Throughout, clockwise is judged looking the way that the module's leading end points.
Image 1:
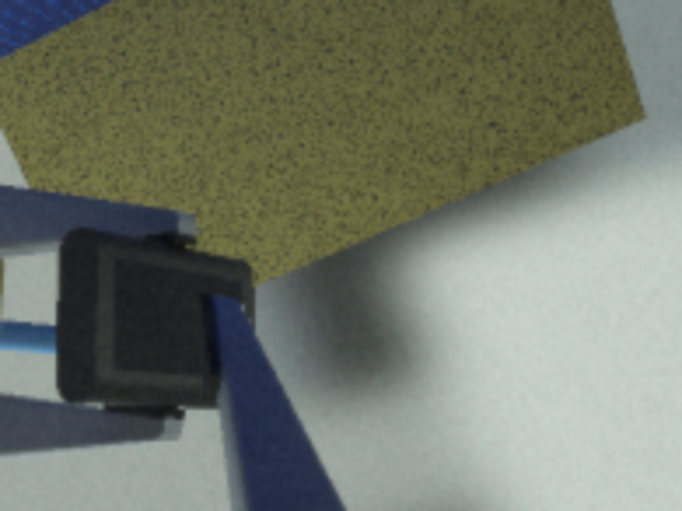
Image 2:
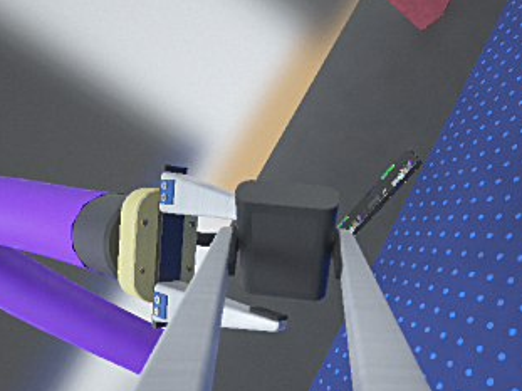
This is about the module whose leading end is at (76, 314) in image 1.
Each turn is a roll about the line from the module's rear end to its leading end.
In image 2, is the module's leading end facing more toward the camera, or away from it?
Away

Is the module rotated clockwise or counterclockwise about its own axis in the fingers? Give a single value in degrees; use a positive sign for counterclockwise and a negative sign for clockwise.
-6

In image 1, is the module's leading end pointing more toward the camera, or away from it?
Toward
